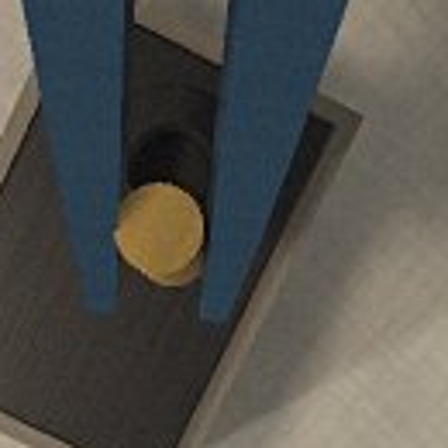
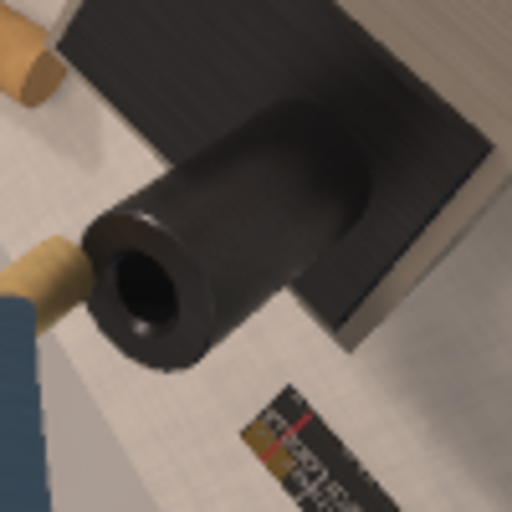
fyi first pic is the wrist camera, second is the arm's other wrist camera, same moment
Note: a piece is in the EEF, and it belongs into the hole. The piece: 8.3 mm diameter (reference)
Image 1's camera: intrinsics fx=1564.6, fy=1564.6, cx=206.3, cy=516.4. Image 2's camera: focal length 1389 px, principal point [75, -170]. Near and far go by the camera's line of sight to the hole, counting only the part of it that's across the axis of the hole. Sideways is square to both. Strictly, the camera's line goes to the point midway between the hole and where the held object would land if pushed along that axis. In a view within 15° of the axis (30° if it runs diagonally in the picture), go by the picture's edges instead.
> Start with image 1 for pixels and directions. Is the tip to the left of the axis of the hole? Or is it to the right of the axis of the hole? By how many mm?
0.1 mm right
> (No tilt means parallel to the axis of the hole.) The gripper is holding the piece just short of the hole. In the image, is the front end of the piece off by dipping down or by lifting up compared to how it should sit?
down
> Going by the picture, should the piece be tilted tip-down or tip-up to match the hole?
tip-up
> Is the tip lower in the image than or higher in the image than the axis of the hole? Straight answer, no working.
lower
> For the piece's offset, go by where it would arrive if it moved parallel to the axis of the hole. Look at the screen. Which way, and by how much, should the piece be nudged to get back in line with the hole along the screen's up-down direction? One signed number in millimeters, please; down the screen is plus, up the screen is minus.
-9.4 mm
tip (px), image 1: [173, 250]
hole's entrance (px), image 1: [171, 169]
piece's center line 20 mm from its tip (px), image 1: [166, 240]
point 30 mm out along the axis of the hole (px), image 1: [169, 159]
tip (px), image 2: [64, 270]
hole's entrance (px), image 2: [141, 292]
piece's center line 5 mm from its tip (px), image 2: [39, 288]
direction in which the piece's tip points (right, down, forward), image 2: [0.55, -0.17, 0.81]
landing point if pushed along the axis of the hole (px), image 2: [77, 261]
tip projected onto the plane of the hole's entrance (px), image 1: [173, 249]
